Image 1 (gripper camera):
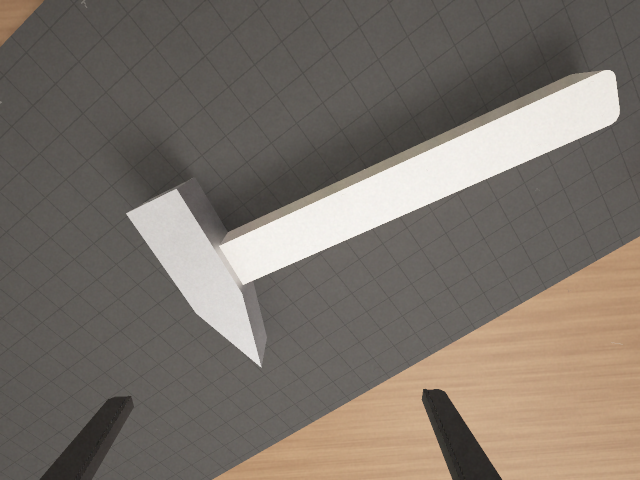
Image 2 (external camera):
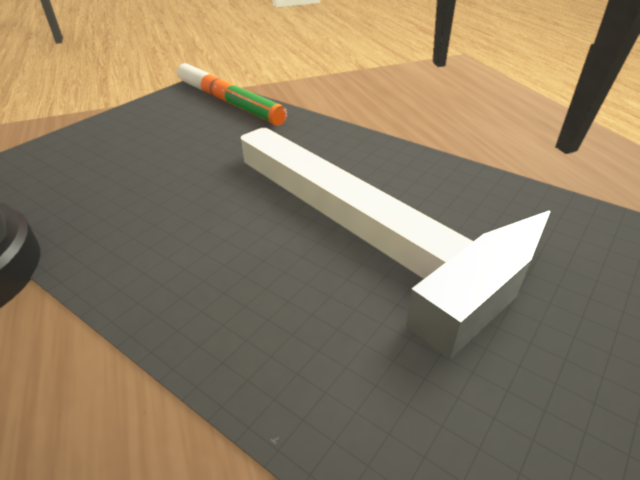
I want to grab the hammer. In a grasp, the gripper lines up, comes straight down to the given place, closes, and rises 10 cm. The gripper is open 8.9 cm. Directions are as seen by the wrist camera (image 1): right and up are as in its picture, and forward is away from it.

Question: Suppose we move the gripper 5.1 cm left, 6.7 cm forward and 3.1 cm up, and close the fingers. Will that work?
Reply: Yes

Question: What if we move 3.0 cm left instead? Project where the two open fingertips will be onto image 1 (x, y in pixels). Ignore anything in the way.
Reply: (33, 400) and (324, 394)

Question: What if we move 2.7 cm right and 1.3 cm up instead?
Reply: (221, 357) and (508, 352)
